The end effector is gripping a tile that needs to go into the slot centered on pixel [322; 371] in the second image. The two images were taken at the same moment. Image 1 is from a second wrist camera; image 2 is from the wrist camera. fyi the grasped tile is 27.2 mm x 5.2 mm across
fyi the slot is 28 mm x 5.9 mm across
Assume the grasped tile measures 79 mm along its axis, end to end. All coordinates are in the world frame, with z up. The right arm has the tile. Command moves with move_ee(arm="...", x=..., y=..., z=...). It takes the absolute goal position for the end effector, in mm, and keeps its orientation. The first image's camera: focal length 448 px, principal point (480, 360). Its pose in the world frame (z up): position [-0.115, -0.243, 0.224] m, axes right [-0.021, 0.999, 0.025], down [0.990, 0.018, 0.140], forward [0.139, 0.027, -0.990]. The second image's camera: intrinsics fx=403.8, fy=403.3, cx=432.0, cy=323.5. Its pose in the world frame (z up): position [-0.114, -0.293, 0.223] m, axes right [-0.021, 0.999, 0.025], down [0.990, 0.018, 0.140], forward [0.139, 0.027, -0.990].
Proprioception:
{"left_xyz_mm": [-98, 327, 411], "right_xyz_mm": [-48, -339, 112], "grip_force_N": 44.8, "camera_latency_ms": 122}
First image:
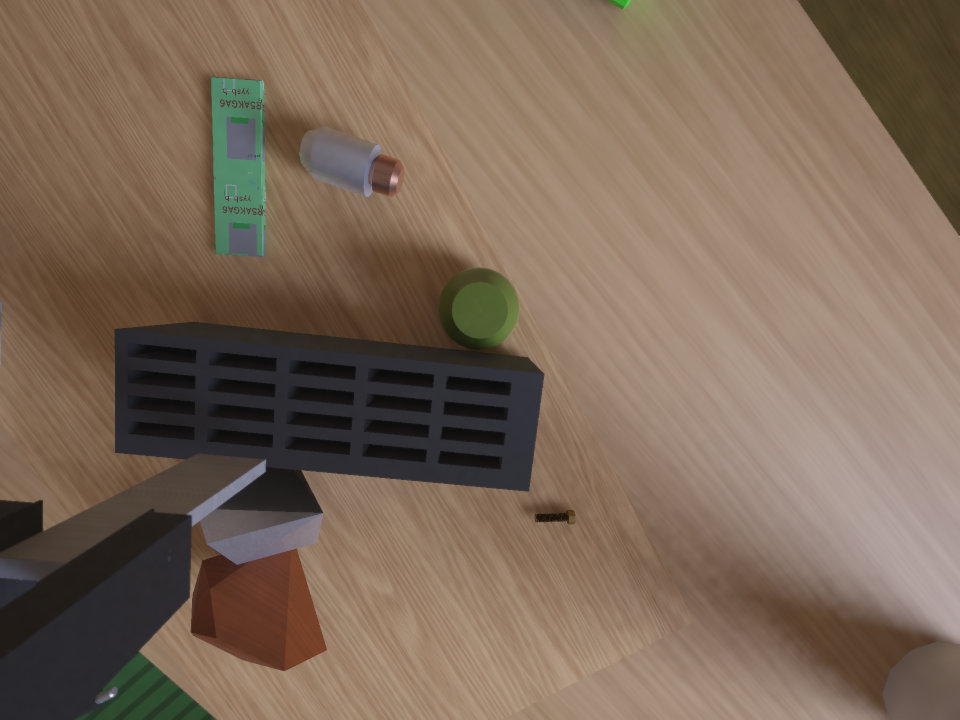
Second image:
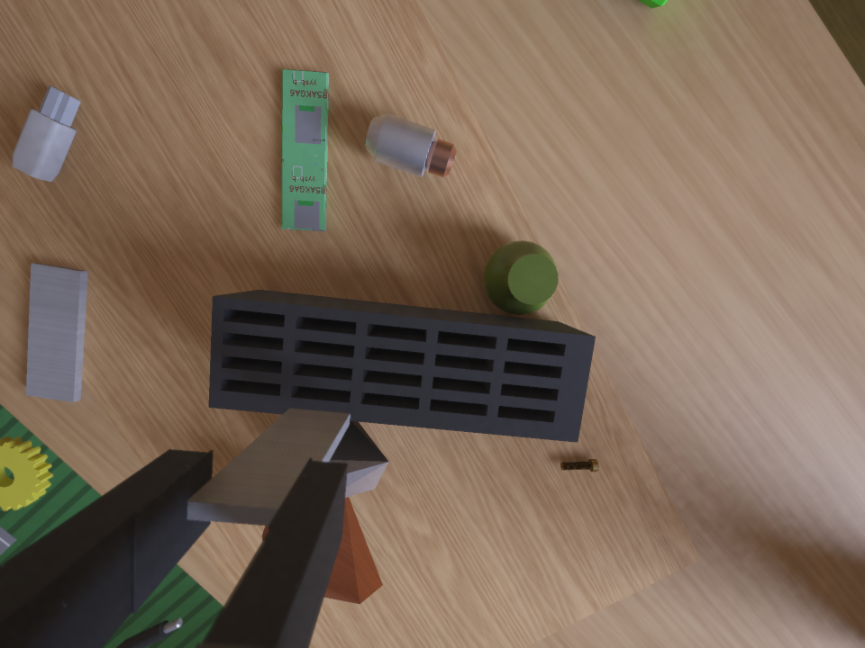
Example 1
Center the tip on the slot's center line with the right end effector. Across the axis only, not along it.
move_ee(arm="right", x=-66, y=-340, z=112)
